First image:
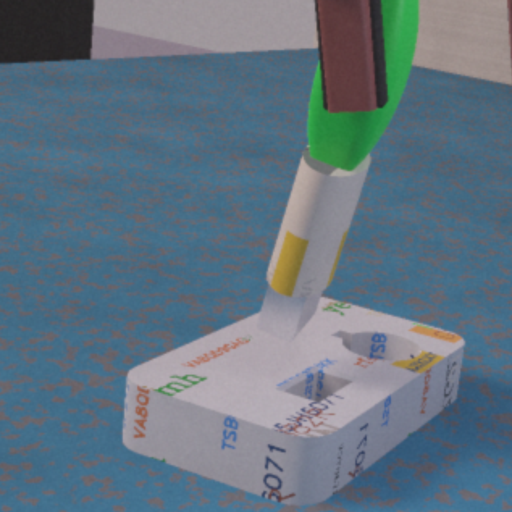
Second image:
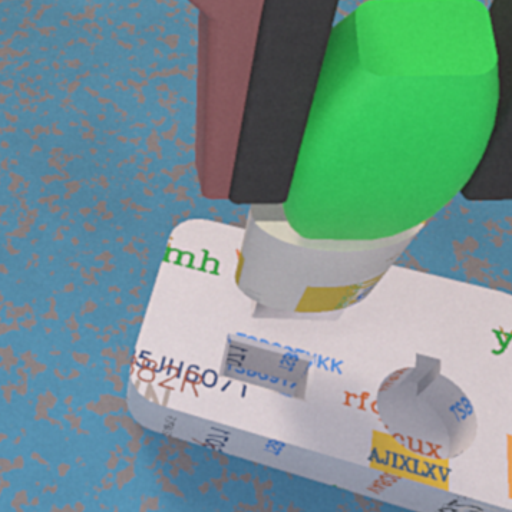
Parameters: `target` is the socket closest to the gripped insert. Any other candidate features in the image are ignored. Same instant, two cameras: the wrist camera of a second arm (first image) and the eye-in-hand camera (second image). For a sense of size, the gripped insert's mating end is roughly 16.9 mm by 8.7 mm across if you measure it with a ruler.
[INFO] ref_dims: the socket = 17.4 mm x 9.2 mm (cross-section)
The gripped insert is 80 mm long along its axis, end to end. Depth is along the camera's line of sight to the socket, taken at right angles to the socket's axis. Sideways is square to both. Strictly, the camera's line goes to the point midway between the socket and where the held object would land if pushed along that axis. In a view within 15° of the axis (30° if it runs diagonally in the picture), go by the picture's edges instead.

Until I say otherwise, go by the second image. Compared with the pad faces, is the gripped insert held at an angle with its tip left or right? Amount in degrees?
6° right
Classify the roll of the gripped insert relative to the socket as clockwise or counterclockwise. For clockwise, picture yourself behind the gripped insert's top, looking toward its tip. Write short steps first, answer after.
Across its tip, its midline runs from (252, 299) to (332, 301)
Matched to the socket, that would run from (253, 291) to (332, 309)
So it's rolled about 13° counterclockwise
So: Counterclockwise
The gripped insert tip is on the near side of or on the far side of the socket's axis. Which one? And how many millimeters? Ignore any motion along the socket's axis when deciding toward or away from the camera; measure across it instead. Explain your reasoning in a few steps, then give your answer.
The second image: tip at (292, 300), socket at (267, 366)
The first image: tip at (285, 321), socket at (318, 383)
Let g be the gap along the axis, d the offset away from the second image's camera, and s the offset to the right in the second image
s ≈ -1.6 mm
In the second image it looks 14.7 mm out along the axis: 0.48 g + 0.88 d + 0.01 s = 14.7
In the first image it looks 12.9 mm out along the axis: 0.93 g + 0.24 d + 0.28 s = 12.9
Solving: g = 11.7 mm, d = 10.4 mm
So: 10.4 mm to the far side
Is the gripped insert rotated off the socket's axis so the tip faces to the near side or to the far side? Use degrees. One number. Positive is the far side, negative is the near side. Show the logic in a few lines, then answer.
Tip at (292, 300)
50 mm back along its center line: (350, 183)
If it were straight, that would be at (378, 126)
The difference has a component of 56.2 px to the near side
At about 4.95 px/mm, that's 56.2 / 4.95 = 11.4 mm
Its top leans asin(11.4 / 50) = 13° that way, so its tip points to the far side
So: 13
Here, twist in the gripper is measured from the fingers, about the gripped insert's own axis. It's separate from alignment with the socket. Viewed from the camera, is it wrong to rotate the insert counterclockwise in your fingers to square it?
No
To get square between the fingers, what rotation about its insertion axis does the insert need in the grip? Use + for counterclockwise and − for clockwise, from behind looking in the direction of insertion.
5°
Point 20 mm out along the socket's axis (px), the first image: (328, 299)
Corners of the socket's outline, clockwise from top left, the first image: (280, 388), (318, 367), (353, 377), (317, 400)
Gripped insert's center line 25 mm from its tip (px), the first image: (316, 224)
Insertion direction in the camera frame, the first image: [-0.13, 0.96, 0.25]
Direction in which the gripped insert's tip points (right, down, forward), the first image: [-0.31, 0.88, 0.37]
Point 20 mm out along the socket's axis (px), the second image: (291, 321)
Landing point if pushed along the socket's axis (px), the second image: (279, 327)
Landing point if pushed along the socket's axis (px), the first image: (280, 370)
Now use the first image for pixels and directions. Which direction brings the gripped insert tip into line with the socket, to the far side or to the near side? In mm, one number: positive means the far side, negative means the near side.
-5.6
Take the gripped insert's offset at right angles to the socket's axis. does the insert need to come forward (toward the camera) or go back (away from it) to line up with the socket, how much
forward, 5.6 mm
